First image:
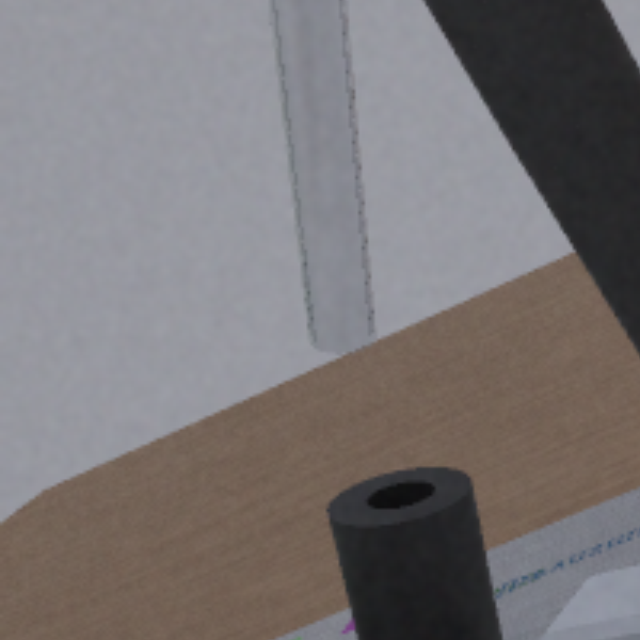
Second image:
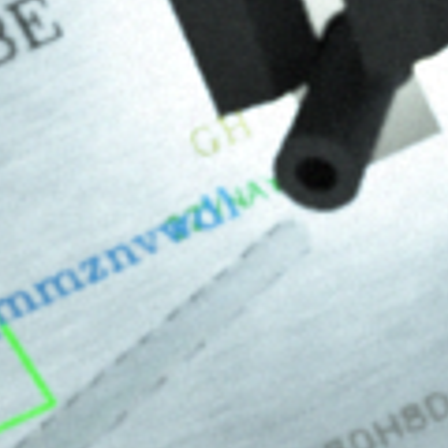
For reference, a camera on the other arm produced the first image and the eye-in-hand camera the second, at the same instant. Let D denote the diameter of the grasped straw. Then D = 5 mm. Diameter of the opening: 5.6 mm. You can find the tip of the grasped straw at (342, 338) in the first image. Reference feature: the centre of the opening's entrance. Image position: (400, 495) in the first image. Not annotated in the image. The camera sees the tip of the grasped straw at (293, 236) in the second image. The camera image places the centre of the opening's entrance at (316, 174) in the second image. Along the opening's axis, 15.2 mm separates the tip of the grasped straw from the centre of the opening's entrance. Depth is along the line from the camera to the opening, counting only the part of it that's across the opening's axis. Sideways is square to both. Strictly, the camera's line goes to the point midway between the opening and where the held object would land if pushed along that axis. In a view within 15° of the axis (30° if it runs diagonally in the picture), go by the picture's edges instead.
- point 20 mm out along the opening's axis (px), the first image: (354, 278)
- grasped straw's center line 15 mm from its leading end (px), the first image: (326, 176)
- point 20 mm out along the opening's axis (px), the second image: (276, 271)
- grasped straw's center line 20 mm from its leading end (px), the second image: (196, 321)
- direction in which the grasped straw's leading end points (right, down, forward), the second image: [0.39, -0.40, 0.83]
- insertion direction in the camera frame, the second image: [0.11, -0.54, 0.83]
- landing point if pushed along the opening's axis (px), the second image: (323, 165)
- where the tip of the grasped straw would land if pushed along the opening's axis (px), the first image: (379, 501)

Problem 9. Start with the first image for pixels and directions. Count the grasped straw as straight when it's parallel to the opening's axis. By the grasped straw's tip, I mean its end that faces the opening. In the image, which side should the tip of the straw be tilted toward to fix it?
Right

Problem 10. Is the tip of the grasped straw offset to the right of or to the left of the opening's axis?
left

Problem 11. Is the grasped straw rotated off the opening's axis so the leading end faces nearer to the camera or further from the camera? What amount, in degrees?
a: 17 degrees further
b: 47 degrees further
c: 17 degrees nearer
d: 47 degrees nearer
a

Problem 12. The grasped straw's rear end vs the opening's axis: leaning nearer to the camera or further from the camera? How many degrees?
nearer, 17 degrees
